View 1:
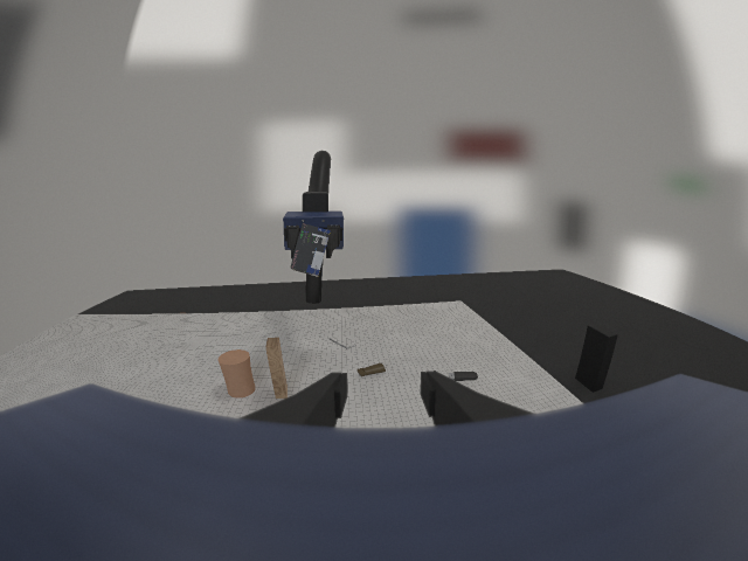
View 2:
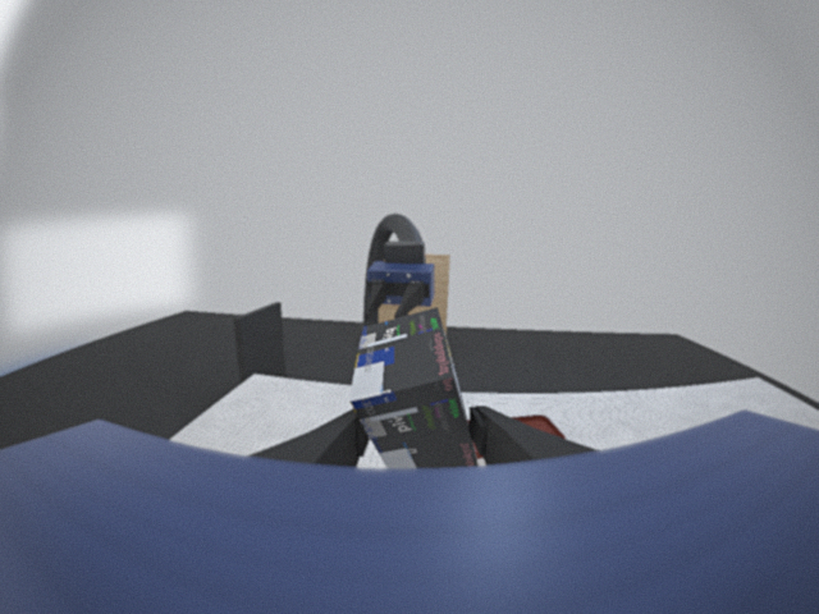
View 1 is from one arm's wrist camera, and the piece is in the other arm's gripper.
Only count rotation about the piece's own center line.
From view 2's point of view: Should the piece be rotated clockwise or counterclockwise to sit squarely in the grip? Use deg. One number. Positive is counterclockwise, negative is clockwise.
-15.3
